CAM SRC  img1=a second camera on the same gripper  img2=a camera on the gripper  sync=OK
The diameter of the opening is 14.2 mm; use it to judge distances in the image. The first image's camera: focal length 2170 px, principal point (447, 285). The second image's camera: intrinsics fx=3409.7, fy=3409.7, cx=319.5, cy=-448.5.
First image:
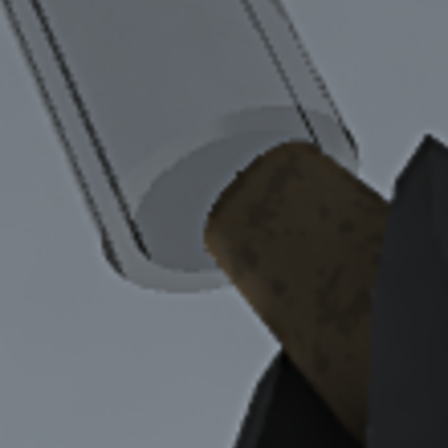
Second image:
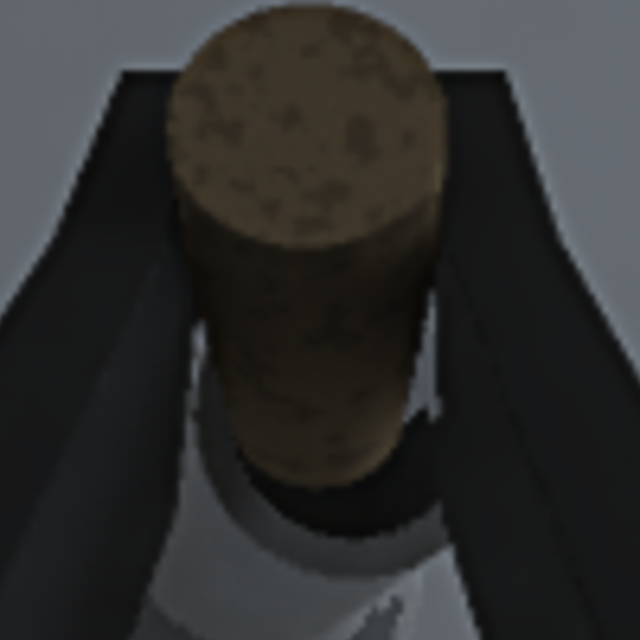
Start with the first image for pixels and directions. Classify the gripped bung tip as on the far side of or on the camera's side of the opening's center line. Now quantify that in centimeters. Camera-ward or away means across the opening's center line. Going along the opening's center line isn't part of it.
Camera's side, 0.1 cm
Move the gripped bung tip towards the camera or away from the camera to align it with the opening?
Away
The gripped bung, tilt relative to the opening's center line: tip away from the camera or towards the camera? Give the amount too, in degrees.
Towards, 6°
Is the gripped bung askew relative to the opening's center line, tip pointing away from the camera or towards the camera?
Towards
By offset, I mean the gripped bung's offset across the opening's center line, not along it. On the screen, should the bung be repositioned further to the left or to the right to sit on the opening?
It should be repositioned further to the left.
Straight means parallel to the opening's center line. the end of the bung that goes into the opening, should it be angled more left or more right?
right
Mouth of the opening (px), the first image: (232, 203)
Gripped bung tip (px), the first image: (263, 200)
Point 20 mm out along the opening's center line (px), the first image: (341, 434)
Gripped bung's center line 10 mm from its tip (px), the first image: (359, 295)
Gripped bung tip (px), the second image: (317, 405)
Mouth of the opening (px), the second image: (350, 415)
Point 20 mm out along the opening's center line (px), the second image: (418, 345)
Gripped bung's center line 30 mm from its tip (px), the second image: (307, 143)
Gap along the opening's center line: 0.2 cm
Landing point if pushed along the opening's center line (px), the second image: (312, 411)
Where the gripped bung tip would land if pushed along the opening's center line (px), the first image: (254, 181)
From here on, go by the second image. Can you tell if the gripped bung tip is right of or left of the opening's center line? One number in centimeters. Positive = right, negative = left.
-0.2
